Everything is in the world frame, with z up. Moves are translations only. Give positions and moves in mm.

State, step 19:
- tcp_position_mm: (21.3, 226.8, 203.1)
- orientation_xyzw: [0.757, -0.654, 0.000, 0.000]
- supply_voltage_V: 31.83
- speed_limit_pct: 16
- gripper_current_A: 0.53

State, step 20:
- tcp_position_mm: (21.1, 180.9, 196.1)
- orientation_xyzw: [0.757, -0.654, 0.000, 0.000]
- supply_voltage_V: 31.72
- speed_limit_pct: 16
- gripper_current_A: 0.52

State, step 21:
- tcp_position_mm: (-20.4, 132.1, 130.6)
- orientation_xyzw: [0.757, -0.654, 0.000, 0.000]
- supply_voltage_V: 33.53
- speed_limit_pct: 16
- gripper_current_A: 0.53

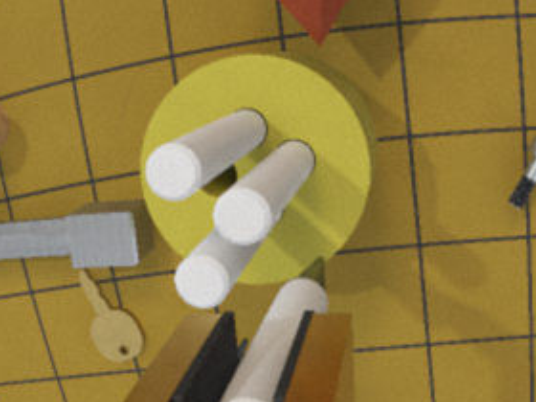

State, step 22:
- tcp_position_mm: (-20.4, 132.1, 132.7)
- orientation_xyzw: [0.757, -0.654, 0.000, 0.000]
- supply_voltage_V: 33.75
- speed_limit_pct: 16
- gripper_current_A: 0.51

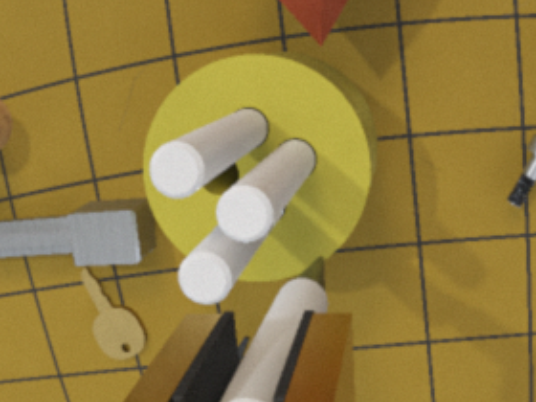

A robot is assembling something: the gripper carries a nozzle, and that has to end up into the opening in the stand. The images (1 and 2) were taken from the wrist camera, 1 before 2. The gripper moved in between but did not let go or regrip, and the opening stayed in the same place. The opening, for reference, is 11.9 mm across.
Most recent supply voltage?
33.75 V
